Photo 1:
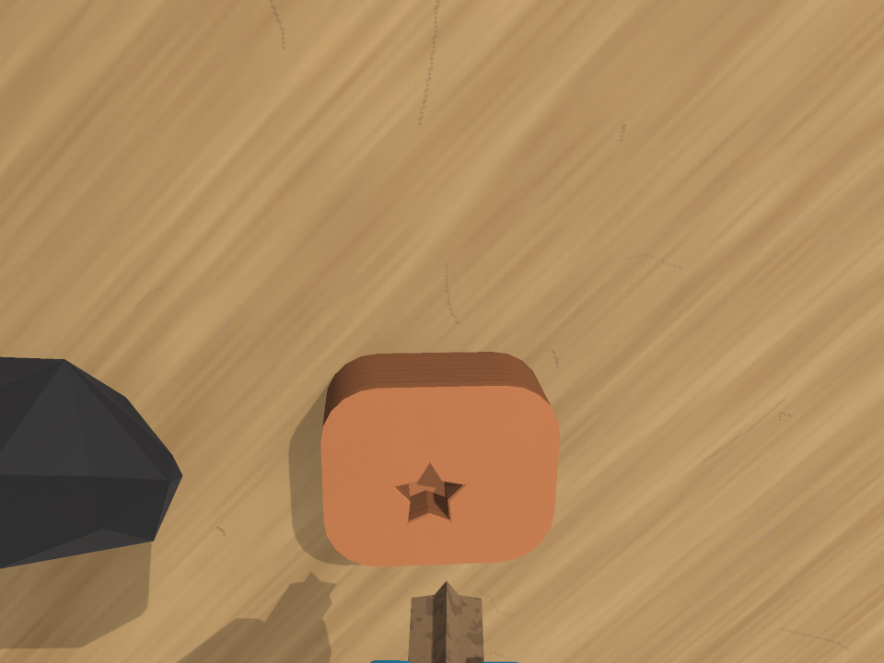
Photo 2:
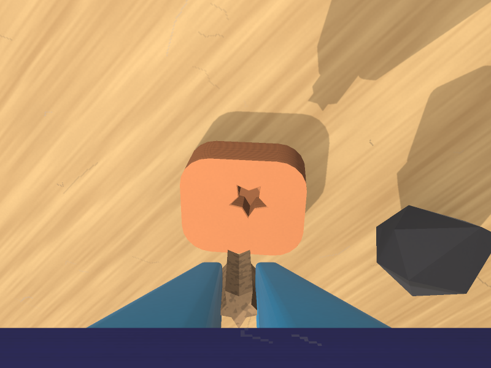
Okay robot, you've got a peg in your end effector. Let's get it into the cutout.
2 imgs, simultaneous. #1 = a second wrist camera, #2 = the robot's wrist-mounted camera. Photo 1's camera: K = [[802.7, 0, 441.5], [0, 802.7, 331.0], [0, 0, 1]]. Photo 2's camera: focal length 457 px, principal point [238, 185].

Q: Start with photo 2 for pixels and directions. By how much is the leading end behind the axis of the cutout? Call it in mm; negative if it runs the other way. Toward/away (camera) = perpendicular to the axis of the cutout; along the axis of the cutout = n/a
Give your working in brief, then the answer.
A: Photo 2: leading end at [238, 264], cutout at [248, 200]
Photo 1: leading end at [446, 605], cutout at [429, 496]
Let g be the gap along the axis, d the offset away from photo 2's camera, and s the offset to the right in photo 2
s ≈ 0.2 mm
In photo 2 it looks 18.3 mm out along the axis: 0.47 g + 0.88 d = 18.3
In photo 1 it looks 16.0 mm out along the axis: 0.52 g - 0.83 d - 0.22 s = 16.0
Solving: g = 34.6 mm, d = 2.3 mm
Answer: 2.3

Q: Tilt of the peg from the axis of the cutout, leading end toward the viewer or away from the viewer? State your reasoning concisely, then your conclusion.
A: Leading end at [238, 264]
20 mm back along its center line: [238, 297]
If it were straight, that would be at [231, 311]
The difference has a component of 13.9 px toward the viewer
At about 3.19 px/mm, that's 13.9 / 3.19 = 4.4 mm
Its tail end leans asin(4.4 / 20) = 13° that way, so its leading end points away from the viewer
Answer: Away

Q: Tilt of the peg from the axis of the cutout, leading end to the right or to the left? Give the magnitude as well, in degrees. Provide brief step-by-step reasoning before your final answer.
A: Leading end at [238, 264]
20 mm back along its center line: [238, 297]
If it were straight, that would be at [231, 311]
The difference has a component of 5.4 px to the right
At about 4.09 px/mm, that's 5.4 / 4.09 = 1.3 mm
Its tail end leans asin(1.3 / 20) = 4° that way, so its leading end points to the left
Answer: Left, 4 deg
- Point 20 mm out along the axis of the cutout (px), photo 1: [437, 560]
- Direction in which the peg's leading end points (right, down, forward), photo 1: [0.01, -0.52, 0.85]
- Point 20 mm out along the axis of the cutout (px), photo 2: [243, 230]
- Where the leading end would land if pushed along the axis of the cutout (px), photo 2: [248, 206]
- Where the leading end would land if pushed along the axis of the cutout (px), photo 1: [429, 485]

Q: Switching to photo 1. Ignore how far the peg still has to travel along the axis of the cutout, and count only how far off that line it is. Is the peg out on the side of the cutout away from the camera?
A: No

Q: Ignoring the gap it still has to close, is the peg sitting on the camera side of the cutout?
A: Yes
